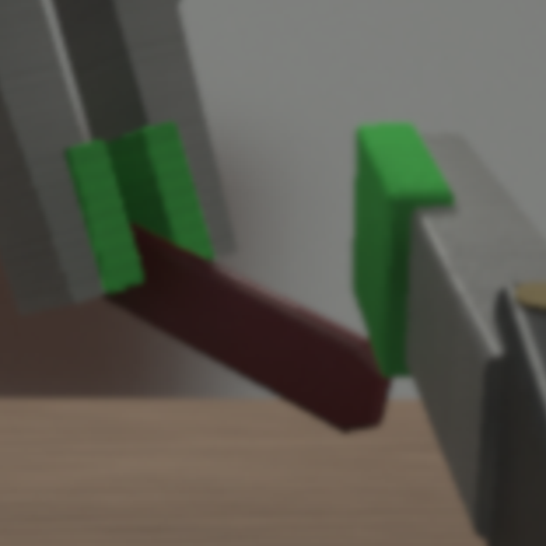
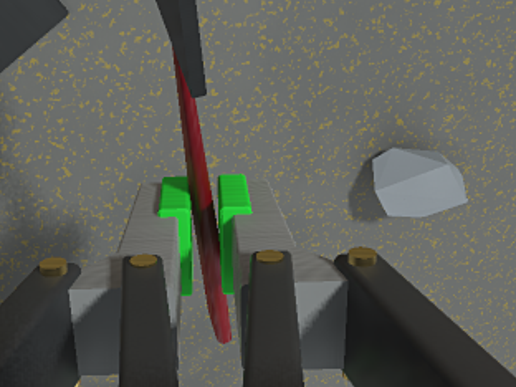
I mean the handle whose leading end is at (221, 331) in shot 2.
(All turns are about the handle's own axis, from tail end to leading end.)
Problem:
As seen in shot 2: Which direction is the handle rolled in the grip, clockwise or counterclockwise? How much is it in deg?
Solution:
13° counterclockwise

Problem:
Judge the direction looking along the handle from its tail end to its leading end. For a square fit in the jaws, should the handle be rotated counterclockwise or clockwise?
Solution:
Clockwise

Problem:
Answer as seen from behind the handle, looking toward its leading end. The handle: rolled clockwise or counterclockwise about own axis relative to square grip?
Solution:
Counterclockwise

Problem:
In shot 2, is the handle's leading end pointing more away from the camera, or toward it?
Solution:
Away

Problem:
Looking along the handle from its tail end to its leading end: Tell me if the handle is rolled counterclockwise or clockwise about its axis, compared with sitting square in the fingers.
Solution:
Counterclockwise
